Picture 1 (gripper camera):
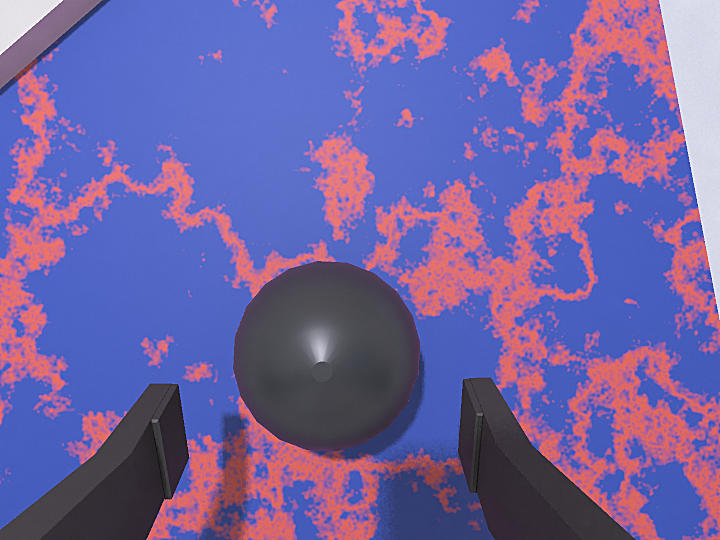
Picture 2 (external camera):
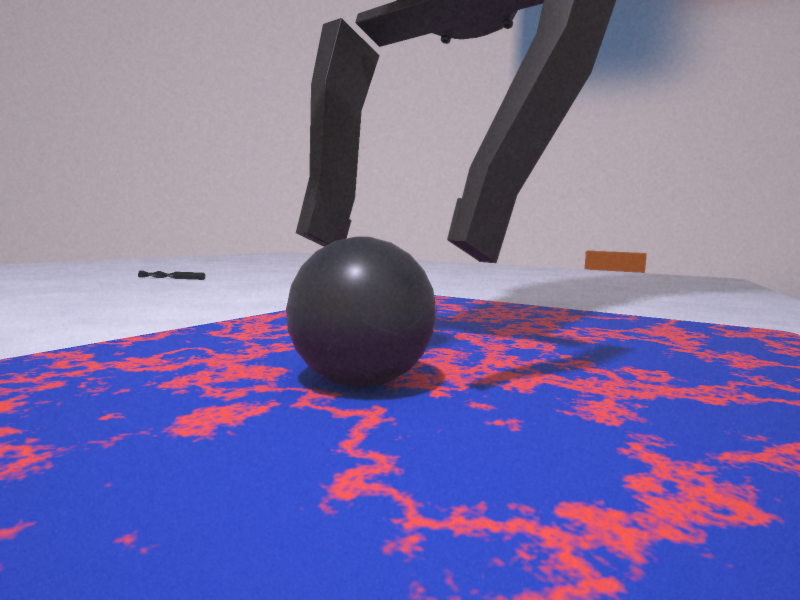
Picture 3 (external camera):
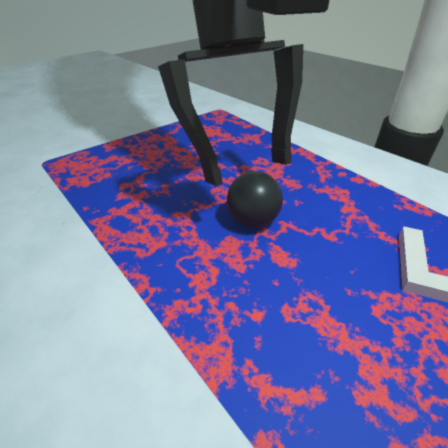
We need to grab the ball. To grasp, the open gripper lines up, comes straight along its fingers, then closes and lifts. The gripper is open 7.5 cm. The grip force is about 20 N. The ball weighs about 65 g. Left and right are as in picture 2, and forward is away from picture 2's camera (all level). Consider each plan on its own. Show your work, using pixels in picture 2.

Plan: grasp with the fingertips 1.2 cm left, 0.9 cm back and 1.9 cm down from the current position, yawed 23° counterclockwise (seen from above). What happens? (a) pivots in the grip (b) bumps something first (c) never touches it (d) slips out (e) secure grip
Open fingertips: (272, 288) and (447, 301)
Their height above the table: 3.6 cm
Way in: clear.
The fingers overlap it by 2.3 cm from their tips.
Width at the pads: 5.7 cm
Once gripped, the pads press on it about 10° from head-on.
Weight: about 65 g
Center of mass: (361, 311)
The pads can hold that.
Answer: e

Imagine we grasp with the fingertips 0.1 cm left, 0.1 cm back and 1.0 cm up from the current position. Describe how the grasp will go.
Open fingertips: (323, 220) and (462, 224)
Their height above the table: 6.5 cm
Way in: clear.
Between the pads: nothing. They close 0.8 cm short of it.
Answer: The fingers miss it, and close on air.
